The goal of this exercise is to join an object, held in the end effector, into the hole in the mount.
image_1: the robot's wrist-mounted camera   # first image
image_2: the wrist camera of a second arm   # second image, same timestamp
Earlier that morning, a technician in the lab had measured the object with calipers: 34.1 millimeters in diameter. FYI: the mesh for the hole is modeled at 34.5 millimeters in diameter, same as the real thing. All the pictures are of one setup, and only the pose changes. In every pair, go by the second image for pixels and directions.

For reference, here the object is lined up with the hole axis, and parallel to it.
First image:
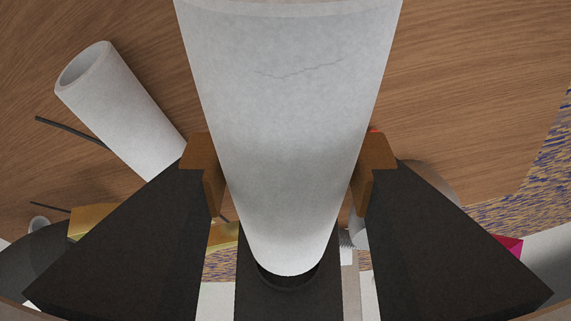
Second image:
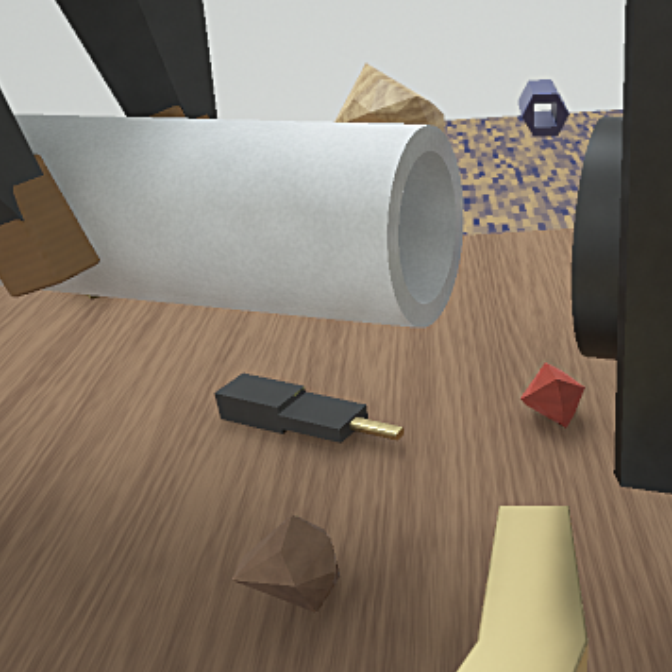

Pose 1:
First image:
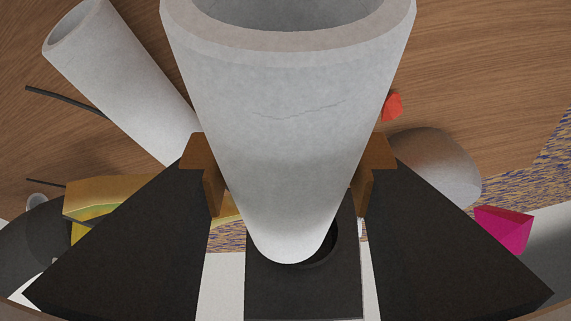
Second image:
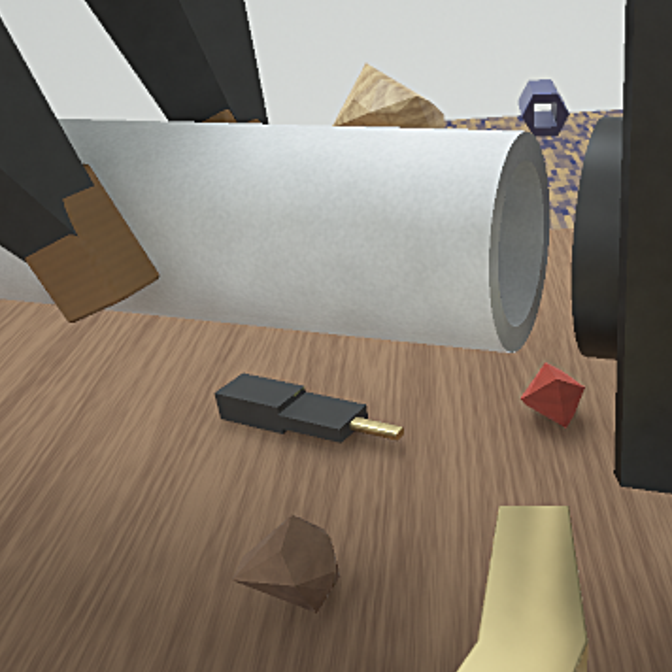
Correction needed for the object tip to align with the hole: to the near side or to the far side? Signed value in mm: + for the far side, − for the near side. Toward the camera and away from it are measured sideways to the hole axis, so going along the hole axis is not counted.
7.3

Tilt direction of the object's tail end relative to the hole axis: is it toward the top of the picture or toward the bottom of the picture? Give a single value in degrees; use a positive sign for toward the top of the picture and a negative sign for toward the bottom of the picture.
0

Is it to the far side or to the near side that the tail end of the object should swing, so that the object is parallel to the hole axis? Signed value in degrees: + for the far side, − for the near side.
0

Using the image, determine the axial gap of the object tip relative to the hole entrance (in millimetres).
10.4 mm
